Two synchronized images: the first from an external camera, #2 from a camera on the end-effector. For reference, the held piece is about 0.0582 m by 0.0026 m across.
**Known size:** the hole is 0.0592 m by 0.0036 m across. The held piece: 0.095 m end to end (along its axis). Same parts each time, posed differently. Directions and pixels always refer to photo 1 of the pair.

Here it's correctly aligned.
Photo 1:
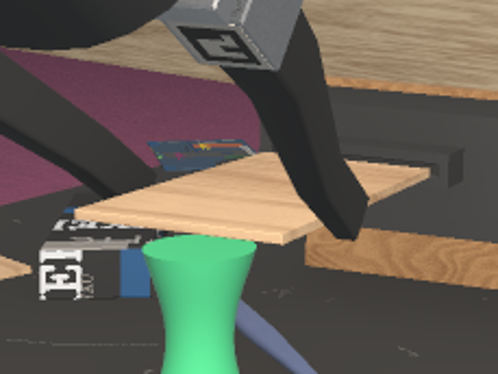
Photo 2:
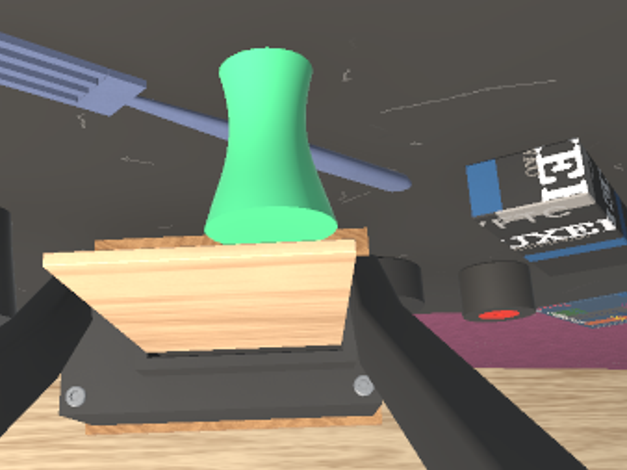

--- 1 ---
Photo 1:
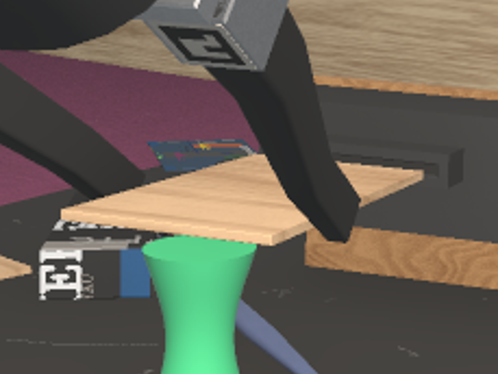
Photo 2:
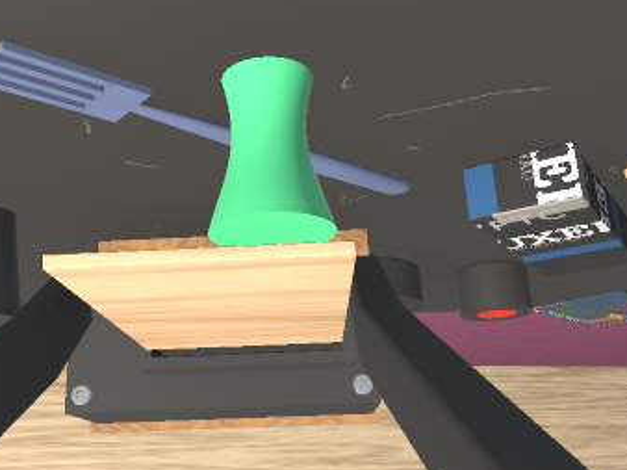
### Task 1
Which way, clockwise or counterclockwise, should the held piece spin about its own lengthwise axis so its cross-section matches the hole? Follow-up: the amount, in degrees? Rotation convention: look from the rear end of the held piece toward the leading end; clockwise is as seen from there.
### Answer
0 deg

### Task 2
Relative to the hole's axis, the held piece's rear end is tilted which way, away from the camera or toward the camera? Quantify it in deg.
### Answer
0 deg

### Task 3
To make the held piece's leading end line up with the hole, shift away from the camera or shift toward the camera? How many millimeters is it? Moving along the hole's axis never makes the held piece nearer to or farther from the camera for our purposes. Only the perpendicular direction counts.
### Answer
0 mm

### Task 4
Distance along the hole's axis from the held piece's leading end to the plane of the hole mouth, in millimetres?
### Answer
10 mm

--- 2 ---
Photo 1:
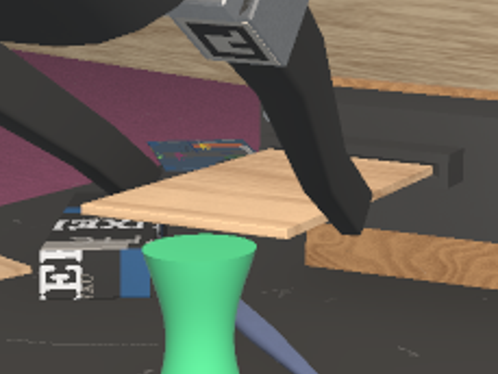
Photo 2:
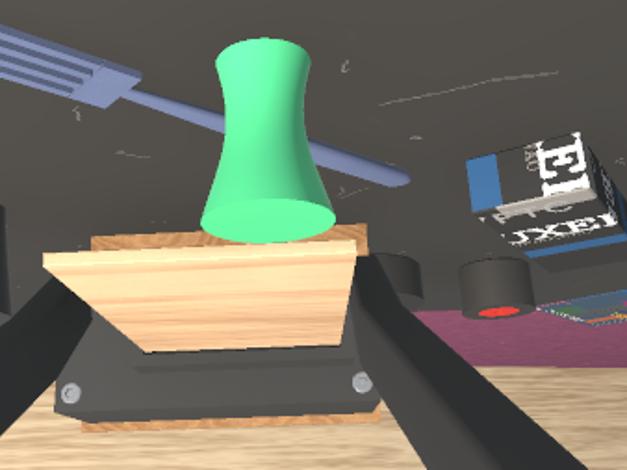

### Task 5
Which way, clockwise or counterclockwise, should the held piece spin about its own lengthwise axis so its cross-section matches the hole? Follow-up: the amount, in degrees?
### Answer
0 deg

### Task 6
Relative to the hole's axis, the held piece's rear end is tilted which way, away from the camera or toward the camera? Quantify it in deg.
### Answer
0 deg

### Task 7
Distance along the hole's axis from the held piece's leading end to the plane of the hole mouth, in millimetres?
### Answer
1 mm

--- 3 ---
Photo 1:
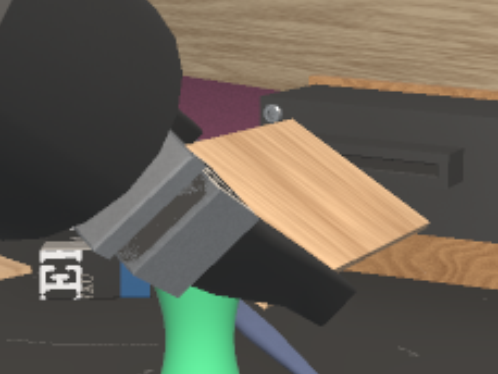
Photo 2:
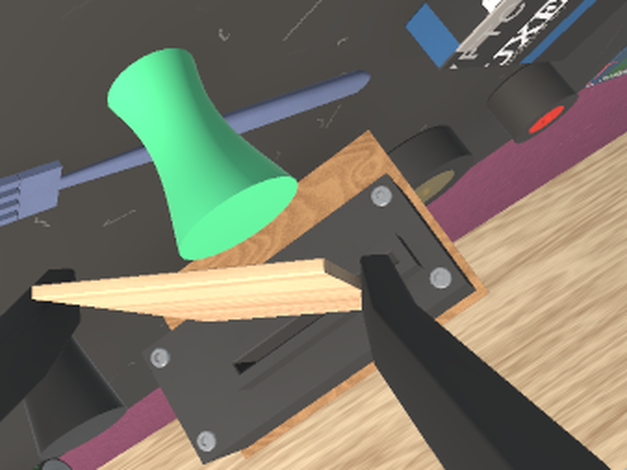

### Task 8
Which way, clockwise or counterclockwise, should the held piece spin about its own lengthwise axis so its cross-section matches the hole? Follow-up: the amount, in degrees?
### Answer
Counterclockwise, 30 deg

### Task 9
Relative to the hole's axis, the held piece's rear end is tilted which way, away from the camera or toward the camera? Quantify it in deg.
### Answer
Away, 2 deg

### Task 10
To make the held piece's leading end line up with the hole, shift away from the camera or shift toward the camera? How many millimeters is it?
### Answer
Away, 1 mm

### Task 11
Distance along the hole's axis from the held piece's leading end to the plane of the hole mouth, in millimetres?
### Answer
2 mm

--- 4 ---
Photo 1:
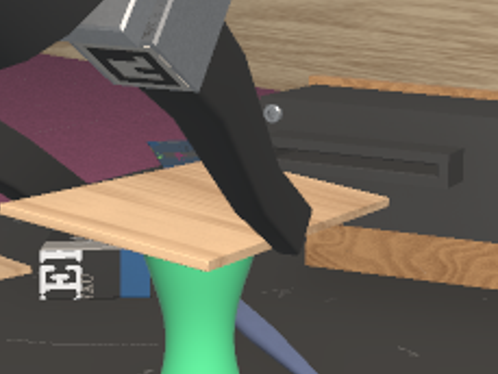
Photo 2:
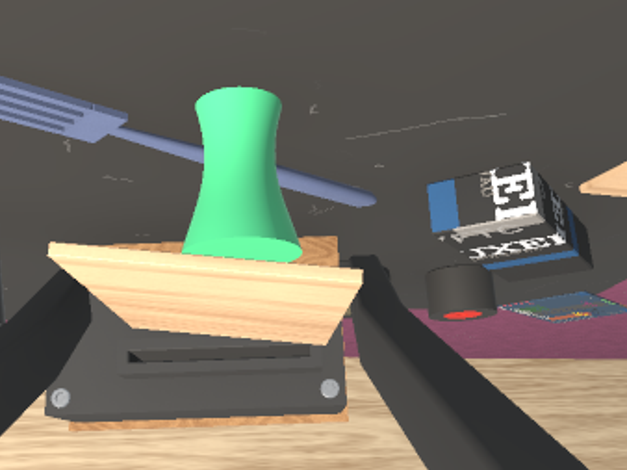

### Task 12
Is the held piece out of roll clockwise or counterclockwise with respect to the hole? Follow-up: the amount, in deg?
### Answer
Clockwise, 7 deg

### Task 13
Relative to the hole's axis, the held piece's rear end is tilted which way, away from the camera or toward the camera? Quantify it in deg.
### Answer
Away, 1 deg

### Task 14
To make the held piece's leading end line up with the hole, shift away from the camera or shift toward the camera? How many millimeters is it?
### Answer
Toward, 6 mm

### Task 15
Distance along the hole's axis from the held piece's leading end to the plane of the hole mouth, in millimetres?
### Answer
22 mm
